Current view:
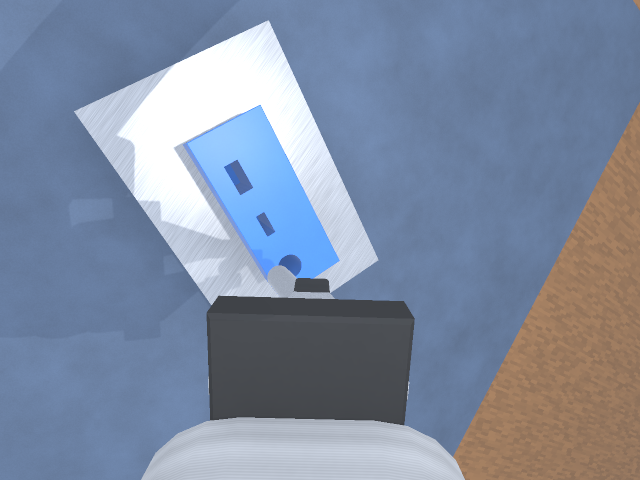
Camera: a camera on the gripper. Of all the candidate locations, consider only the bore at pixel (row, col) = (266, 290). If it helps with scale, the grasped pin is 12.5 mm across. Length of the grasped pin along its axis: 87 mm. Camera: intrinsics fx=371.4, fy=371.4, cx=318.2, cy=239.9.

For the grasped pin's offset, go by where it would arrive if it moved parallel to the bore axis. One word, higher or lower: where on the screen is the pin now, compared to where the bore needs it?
higher

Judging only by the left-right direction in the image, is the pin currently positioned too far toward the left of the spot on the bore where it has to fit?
Yes
